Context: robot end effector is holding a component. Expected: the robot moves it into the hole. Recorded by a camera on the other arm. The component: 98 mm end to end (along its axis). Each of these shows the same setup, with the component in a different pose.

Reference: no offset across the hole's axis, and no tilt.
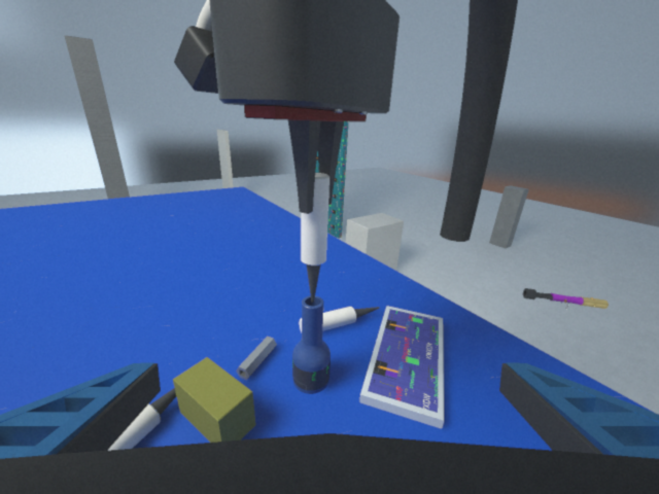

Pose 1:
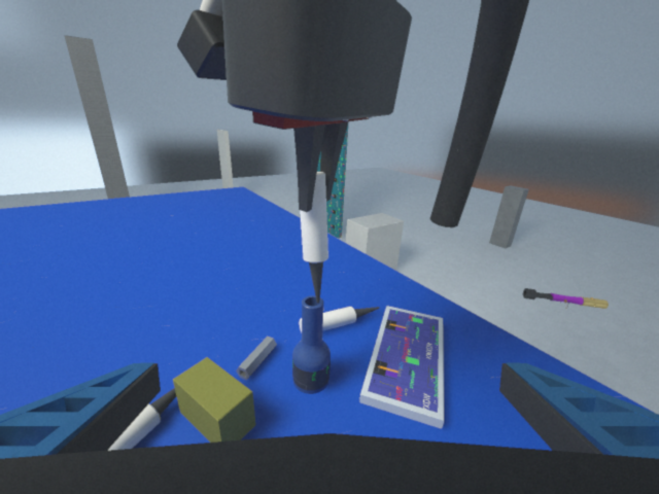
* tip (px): (318, 302)
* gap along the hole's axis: 1 mm

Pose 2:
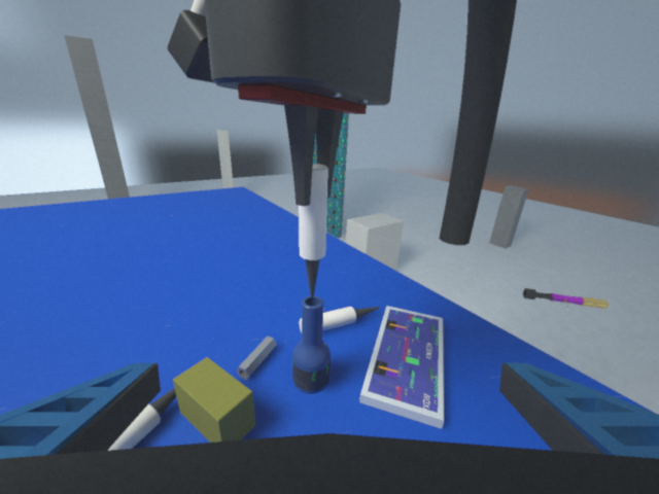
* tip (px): (312, 296)
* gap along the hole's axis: 7 mm

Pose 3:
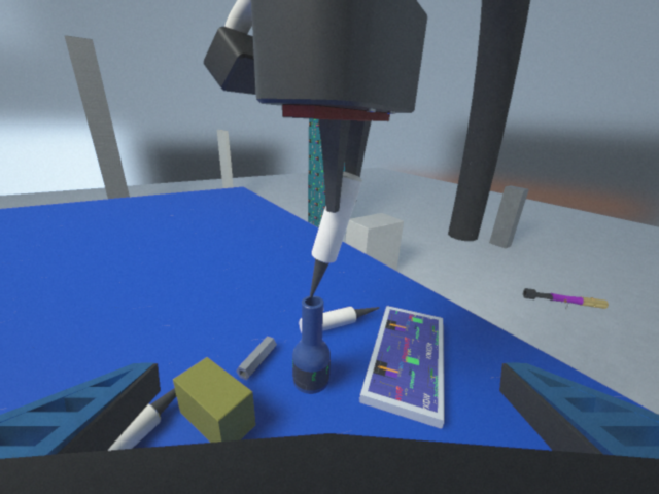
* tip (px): (310, 296)
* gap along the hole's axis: 4 mm

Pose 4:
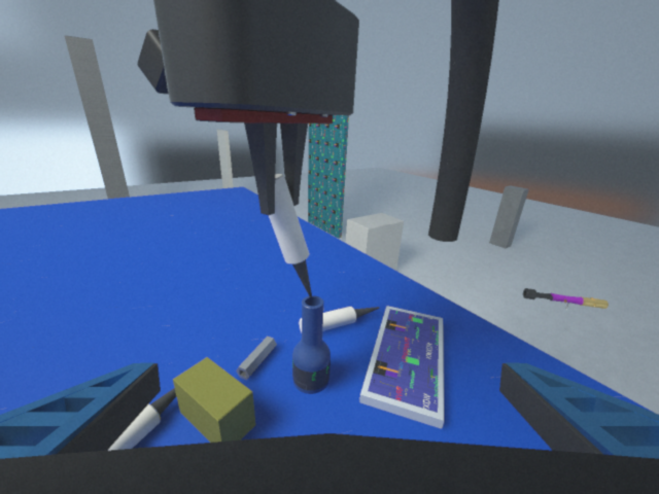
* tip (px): (310, 296)
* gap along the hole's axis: 1 mm

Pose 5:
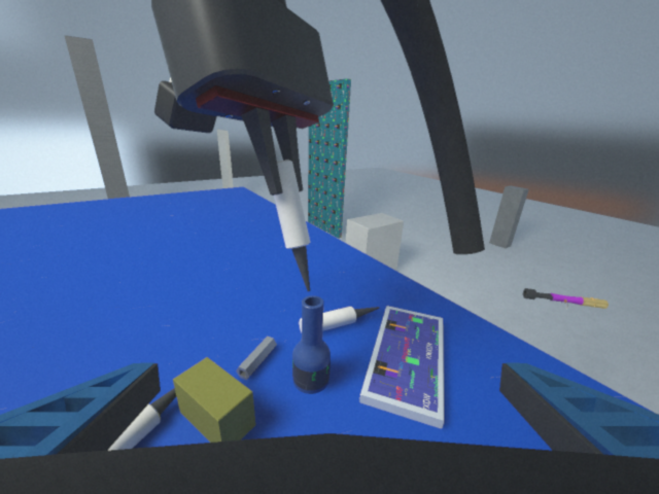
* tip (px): (309, 291)
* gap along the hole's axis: 10 mm

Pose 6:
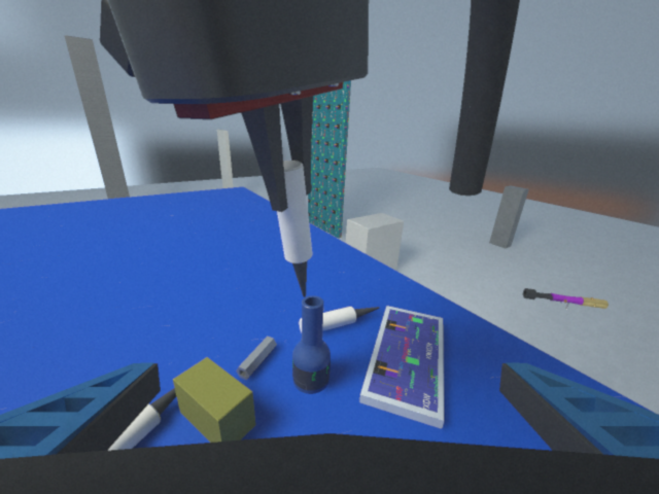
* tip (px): (304, 296)
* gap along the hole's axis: 11 mm

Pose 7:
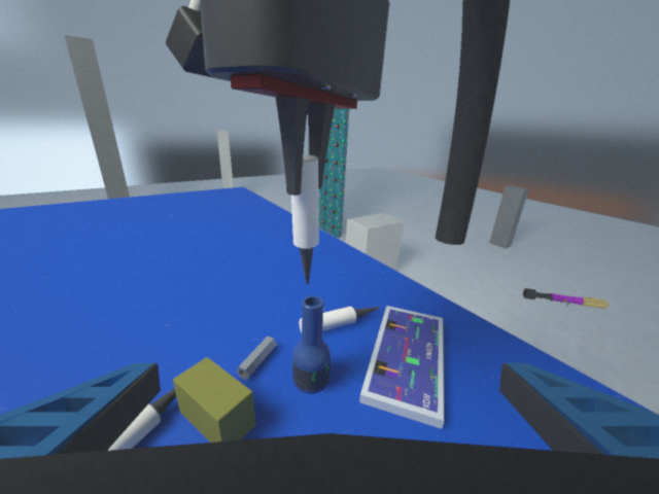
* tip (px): (307, 283)
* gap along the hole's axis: 11 mm
